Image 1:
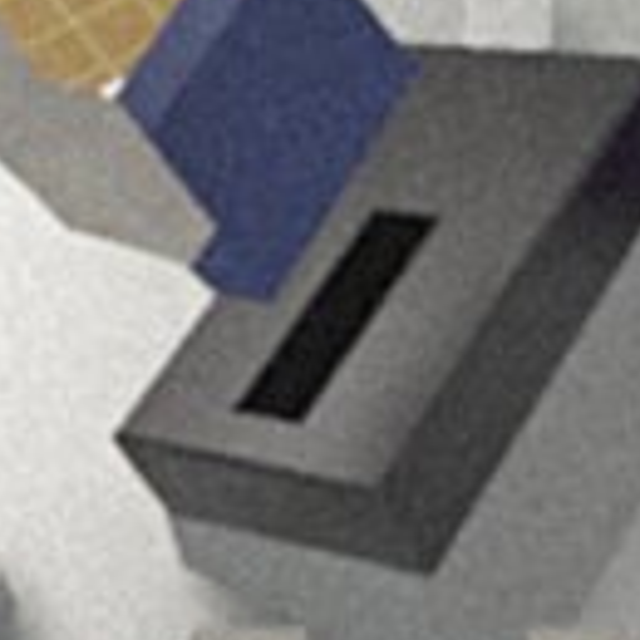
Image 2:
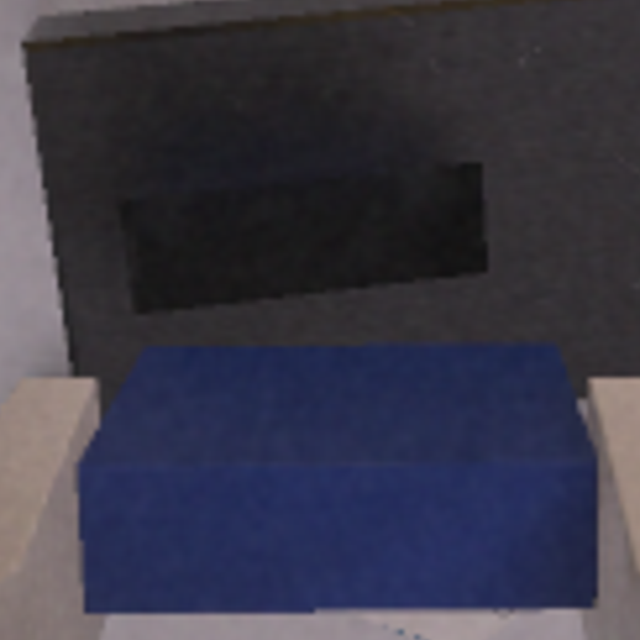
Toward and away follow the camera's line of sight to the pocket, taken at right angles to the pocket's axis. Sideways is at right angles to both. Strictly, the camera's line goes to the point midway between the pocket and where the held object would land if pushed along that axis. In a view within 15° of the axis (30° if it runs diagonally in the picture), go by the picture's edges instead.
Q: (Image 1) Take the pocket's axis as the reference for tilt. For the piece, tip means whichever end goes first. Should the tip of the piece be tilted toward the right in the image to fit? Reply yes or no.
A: no
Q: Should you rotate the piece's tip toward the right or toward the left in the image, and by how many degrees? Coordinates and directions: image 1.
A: Toward the left, 9°
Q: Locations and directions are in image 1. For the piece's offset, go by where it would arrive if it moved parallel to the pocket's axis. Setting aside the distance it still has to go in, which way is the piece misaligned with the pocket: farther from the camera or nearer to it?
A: Nearer
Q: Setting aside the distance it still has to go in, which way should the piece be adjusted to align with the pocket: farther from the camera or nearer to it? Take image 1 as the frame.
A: Farther
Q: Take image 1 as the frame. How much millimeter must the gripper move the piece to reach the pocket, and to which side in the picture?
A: 7 mm to the left
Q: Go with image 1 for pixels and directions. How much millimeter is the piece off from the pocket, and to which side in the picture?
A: 7 mm to the right
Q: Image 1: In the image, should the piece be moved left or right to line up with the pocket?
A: Left
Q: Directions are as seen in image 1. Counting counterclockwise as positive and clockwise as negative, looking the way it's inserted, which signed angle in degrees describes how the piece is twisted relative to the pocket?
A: -4°
